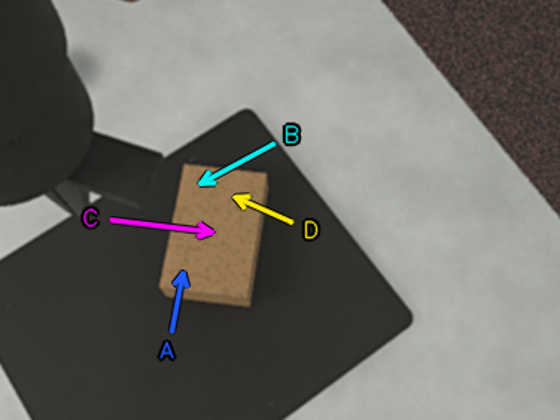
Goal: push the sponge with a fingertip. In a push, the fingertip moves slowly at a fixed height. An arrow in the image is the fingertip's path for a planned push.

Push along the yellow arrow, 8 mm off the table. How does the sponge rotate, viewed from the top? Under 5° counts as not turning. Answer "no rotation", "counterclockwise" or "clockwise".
counterclockwise
